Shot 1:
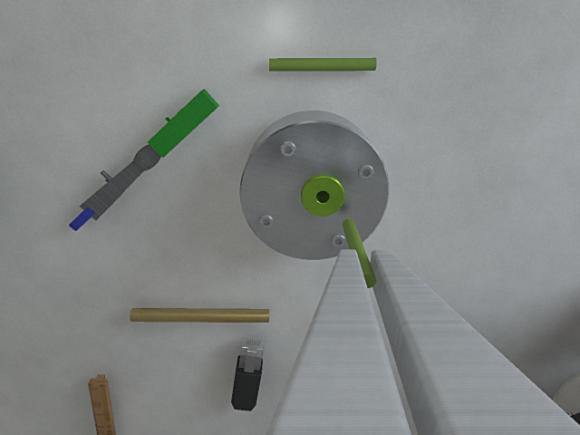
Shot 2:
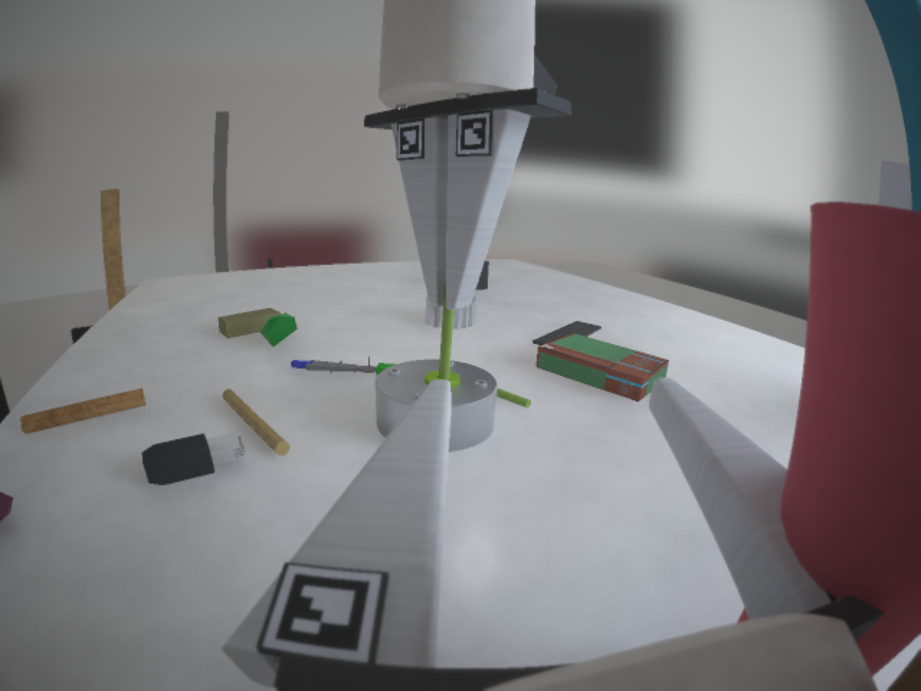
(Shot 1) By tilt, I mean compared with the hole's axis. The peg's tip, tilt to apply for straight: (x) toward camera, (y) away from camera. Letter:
x
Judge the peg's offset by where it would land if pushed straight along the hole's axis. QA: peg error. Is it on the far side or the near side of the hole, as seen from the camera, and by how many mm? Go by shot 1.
Far side, 11.6 mm
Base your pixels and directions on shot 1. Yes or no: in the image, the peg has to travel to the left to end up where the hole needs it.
Yes
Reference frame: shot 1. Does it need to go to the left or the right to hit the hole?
left
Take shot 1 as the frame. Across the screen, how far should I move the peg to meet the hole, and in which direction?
7.0 mm to the left
